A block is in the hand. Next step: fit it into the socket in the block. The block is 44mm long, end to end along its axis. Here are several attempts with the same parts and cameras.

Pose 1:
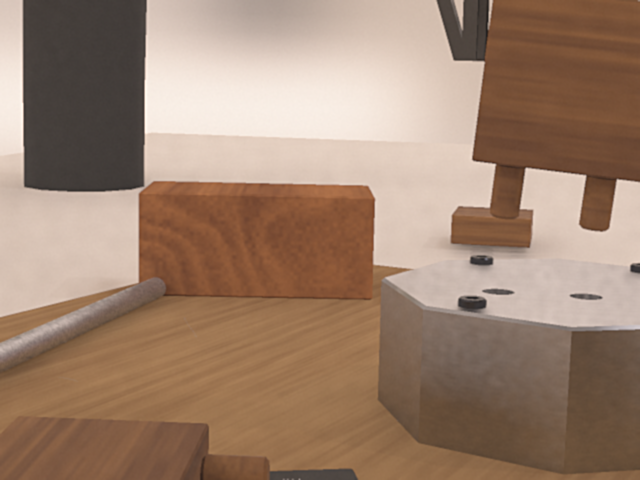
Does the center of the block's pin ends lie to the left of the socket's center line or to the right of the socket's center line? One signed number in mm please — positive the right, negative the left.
0.5

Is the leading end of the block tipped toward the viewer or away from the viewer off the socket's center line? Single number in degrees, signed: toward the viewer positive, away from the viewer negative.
-2

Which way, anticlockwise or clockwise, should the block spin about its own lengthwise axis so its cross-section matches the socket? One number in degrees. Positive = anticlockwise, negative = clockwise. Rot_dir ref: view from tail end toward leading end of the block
1
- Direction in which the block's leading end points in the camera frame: [-0.10, 0.98, 0.20]
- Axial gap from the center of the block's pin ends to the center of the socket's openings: 15.1 mm

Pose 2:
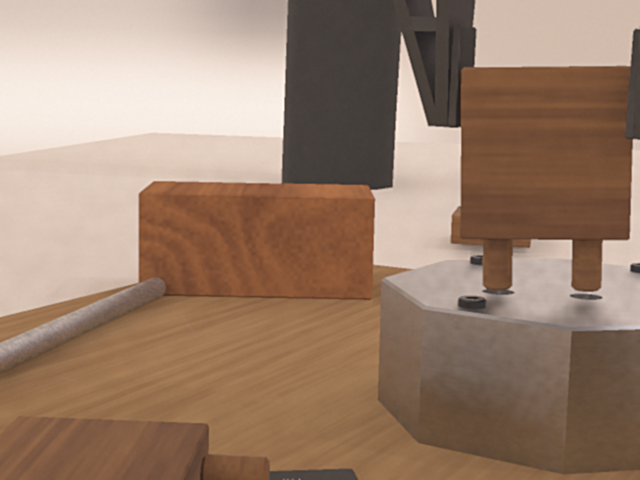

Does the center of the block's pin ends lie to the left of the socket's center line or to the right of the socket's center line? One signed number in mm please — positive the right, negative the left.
-0.1

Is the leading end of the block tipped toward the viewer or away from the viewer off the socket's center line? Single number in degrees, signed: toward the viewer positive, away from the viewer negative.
-1

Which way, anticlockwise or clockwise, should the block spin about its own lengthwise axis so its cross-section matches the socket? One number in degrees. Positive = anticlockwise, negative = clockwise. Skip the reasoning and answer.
-2
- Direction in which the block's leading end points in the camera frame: [0.01, 0.99, 0.16]
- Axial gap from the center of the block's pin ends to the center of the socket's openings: 1.6 mm

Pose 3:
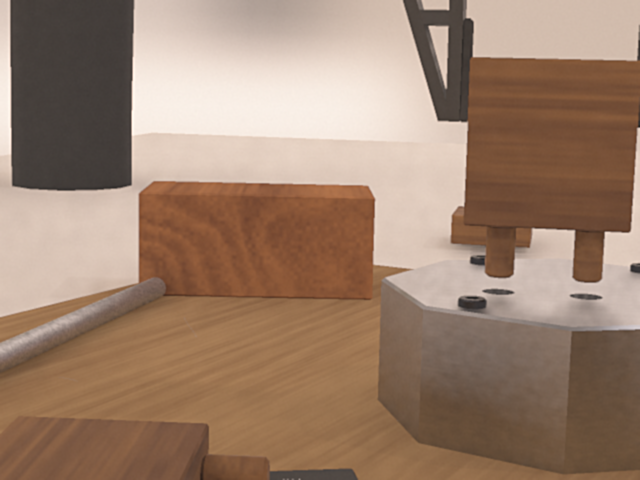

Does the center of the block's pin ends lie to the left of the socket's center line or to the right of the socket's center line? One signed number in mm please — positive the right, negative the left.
0.0

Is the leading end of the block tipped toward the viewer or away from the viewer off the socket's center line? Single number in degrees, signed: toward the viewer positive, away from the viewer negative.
0

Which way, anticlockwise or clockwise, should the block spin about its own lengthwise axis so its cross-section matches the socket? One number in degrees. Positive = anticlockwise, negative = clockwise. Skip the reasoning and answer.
0
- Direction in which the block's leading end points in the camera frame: [-0.02, 0.99, 0.15]
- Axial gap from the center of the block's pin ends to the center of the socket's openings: 3.2 mm

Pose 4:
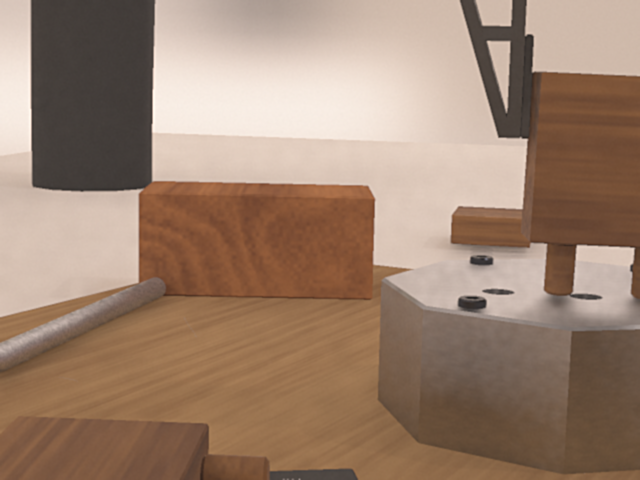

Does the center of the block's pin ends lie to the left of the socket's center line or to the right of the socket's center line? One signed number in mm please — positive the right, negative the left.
11.7

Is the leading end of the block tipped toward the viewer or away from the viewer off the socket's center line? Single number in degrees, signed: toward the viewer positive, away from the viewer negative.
0

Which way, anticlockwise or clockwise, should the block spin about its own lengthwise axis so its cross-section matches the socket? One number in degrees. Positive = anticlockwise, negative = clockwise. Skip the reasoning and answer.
-9
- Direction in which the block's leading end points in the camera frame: [-0.04, 0.99, 0.15]
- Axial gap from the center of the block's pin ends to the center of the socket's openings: 0.4 mm

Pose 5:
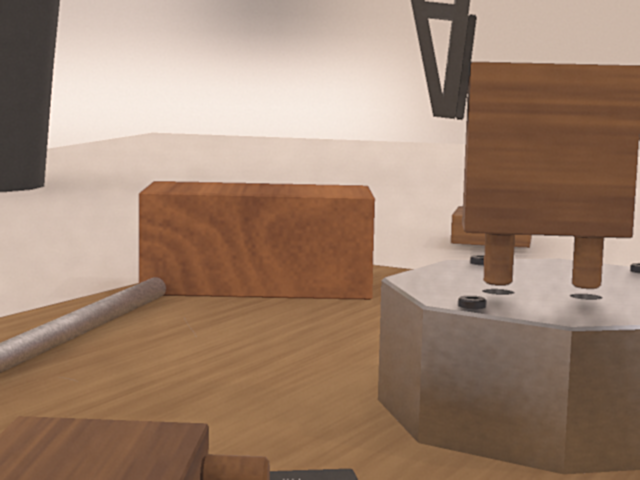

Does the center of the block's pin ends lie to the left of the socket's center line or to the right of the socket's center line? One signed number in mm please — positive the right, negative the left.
-0.1

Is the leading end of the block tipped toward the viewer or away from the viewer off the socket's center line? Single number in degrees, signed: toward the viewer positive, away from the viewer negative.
0

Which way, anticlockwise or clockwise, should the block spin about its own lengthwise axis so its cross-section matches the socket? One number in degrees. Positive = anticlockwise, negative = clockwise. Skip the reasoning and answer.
-5
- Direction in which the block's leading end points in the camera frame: [-0.02, 0.99, 0.15]
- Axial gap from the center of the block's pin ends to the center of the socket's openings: 2.3 mm

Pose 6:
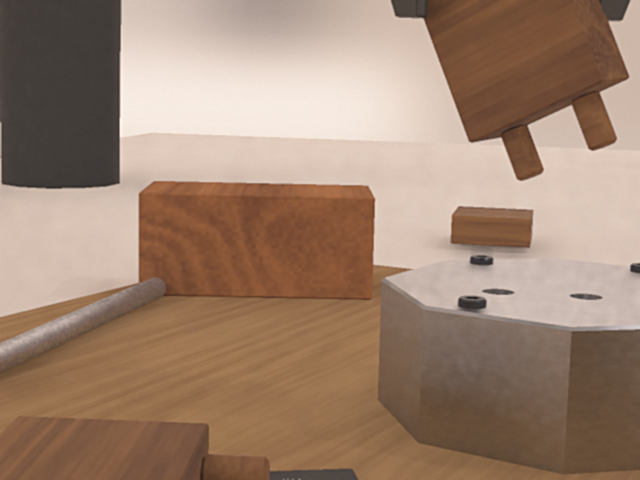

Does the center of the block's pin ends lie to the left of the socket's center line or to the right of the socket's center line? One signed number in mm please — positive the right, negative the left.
3.5

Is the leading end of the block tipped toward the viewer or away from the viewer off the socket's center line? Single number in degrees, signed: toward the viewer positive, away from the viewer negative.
9

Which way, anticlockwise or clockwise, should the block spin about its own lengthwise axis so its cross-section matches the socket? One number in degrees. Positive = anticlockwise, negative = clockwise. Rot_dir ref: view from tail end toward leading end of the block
31
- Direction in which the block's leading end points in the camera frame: [0.33, 0.94, -0.09]
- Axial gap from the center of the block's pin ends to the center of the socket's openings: 26.5 mm

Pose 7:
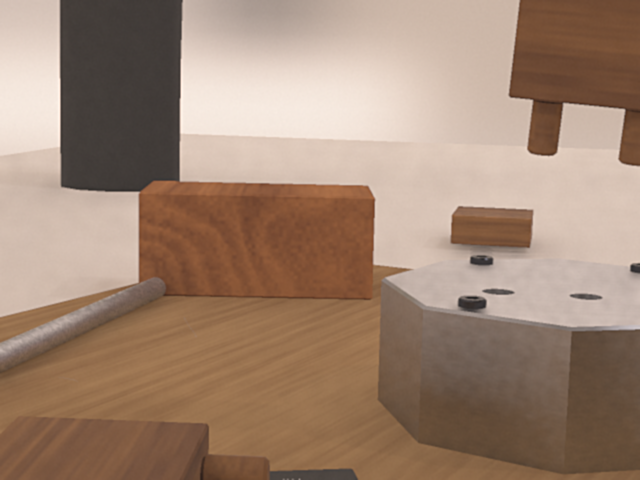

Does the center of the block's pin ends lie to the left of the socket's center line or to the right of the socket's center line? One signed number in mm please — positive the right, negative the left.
7.2

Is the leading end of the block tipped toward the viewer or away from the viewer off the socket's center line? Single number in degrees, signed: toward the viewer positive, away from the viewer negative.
-4

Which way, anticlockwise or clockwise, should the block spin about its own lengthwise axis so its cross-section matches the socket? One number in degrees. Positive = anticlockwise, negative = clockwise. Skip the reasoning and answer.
3
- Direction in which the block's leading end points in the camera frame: [-0.08, 0.97, 0.23]
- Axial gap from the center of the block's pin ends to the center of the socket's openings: 27.8 mm

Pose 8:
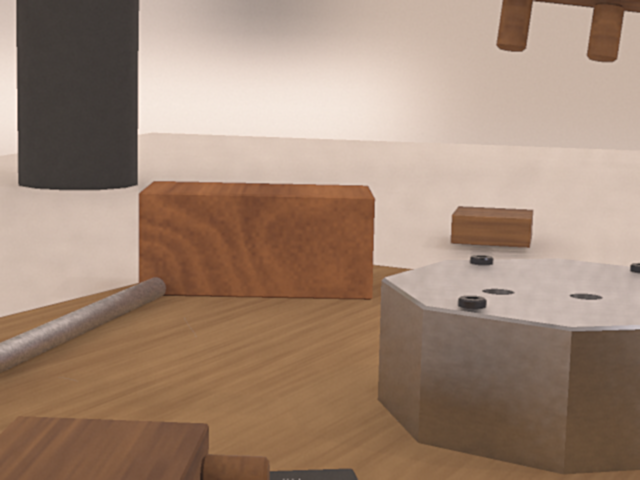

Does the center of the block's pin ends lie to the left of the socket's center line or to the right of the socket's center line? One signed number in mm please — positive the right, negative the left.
0.2

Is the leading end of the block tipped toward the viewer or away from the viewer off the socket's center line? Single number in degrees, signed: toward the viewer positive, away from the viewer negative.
7

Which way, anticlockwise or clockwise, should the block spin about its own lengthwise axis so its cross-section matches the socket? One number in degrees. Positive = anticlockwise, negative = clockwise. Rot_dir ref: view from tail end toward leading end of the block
0
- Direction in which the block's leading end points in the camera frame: [-0.14, 0.99, 0.04]
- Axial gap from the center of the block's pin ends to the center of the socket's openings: 47.4 mm
